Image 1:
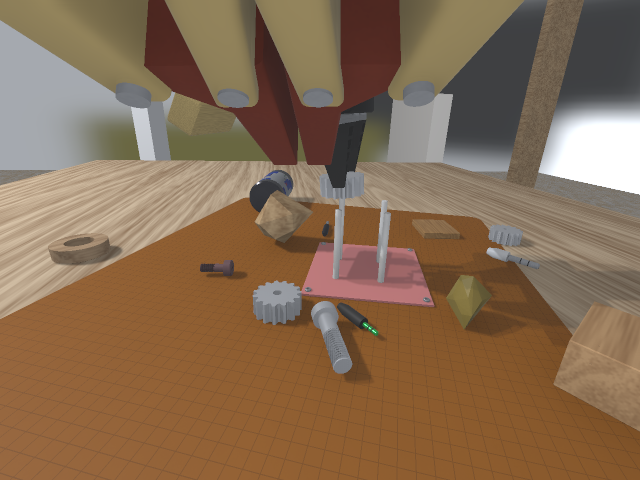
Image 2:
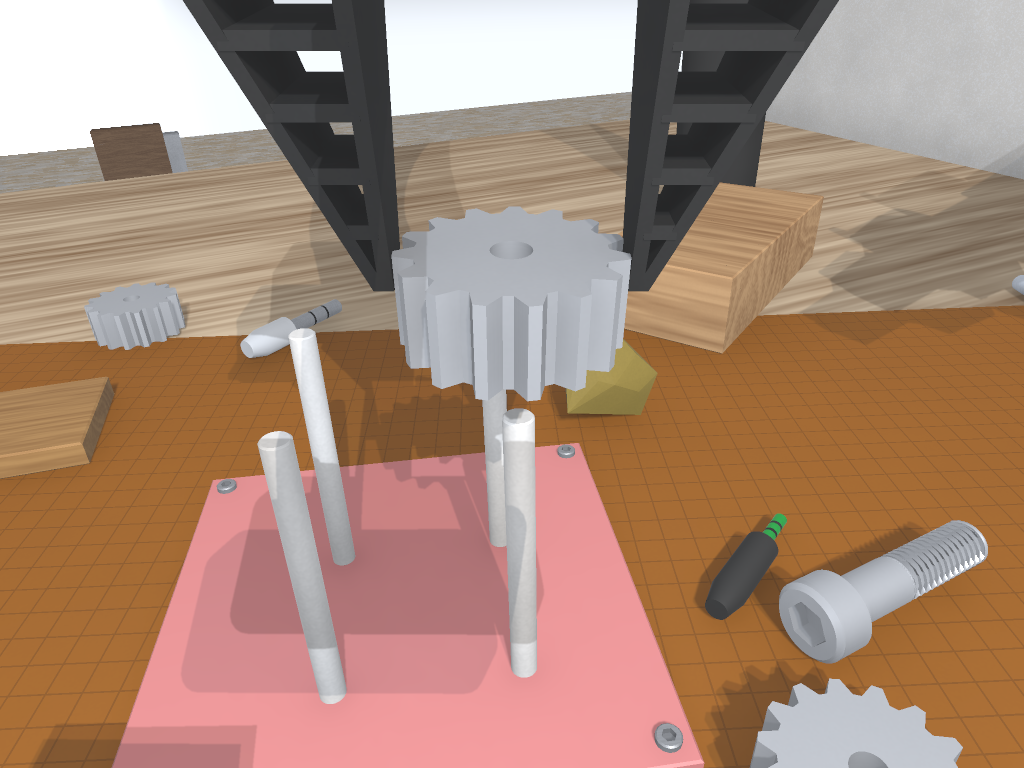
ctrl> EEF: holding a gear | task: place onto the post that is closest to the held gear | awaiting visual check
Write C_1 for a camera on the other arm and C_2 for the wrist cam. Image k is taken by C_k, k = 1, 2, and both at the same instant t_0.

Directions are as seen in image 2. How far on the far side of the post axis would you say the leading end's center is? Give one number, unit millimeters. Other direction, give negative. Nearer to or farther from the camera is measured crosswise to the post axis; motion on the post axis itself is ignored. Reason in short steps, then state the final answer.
Image 2: leading end at (511, 337), post at (518, 415)
Image 1: leading end at (342, 193), post at (338, 209)
Let g be the gap along the axis, d the offset away from image 2's camera, and s the offset to the right in image 2
s ≈ -0.8 mm
In image 2 it looks 13.4 mm out along the axis: 0.84 g + 0.54 d = 13.4
In image 1 it looks 2.5 mm across the axis (right is positive): 0.98 d - 0.2 s = 2.5
Solving: g = 14.4 mm, d = 2.4 mm
=> 2.4
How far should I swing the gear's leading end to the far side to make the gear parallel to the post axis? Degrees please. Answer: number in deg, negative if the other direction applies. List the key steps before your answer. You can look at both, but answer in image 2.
If it were straight, the gear would be seen about 64° from end-on
It's seen about 59° from end-on
Its rear end leans 64 - 59 = 5° to the near side, so its leading end points to the far side
=> -5
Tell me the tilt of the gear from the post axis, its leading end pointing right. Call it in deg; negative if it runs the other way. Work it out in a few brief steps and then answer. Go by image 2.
Leading end at (511, 337)
10 mm back along its center line: (511, 283)
If it were straight, that would be at (509, 281)
The difference has a component of 1.5 px right
At about 6.17 px/mm, that's 1.5 / 6.17 = 0.2 mm
Its rear end leans asin(0.2 / 10) = 1° that way, so its leading end points left
=> -1
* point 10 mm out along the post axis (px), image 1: (339, 198)
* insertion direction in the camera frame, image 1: [-0.03, 0.94, 0.35]
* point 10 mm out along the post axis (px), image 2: (517, 366)
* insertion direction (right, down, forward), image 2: [0.02, 0.86, 0.51]
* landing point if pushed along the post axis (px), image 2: (513, 408)
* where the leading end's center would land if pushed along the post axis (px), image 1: (341, 209)
